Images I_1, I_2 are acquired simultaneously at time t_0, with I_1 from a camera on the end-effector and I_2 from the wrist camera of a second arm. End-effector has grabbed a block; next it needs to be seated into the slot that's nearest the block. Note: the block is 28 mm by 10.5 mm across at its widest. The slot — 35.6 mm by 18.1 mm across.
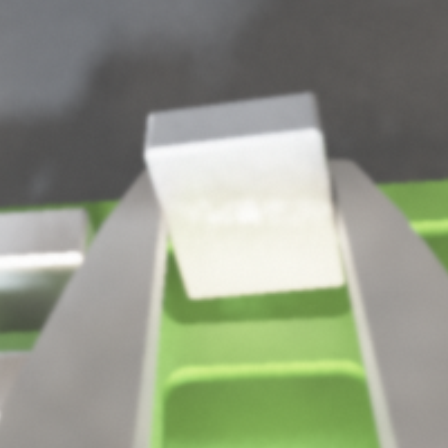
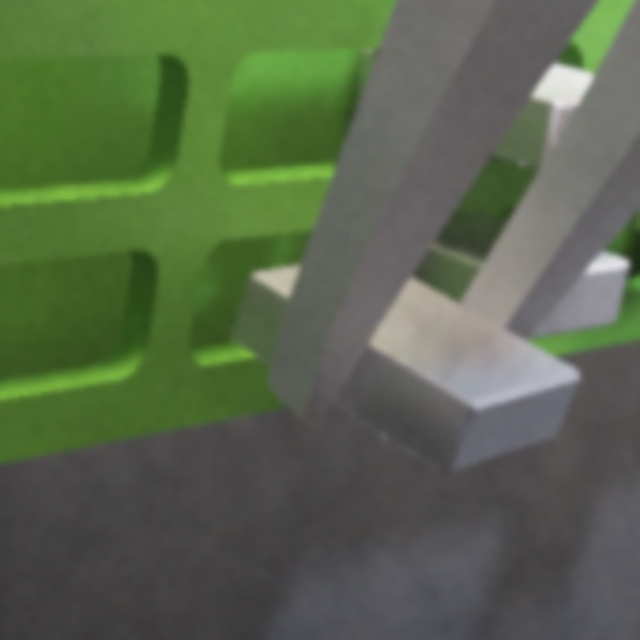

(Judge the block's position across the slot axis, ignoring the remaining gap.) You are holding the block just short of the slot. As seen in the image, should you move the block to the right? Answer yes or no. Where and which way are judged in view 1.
No
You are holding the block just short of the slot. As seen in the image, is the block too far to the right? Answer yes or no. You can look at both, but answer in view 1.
Yes
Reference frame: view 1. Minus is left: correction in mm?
-2 mm
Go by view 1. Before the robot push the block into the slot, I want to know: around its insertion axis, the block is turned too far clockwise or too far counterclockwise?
Too far clockwise
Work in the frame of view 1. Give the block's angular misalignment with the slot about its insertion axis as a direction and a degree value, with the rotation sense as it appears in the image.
clockwise 2 deg
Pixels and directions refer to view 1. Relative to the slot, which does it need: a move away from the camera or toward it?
away
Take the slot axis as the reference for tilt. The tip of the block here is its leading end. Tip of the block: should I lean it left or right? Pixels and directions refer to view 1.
Left.
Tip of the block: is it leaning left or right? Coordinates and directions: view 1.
Right.
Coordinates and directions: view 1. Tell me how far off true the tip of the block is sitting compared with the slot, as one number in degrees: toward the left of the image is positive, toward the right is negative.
-6°
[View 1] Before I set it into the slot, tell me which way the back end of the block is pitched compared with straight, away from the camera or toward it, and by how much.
Away from the camera by 10°
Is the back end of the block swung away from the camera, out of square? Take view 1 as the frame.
Yes
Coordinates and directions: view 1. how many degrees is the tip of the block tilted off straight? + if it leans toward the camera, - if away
+10°
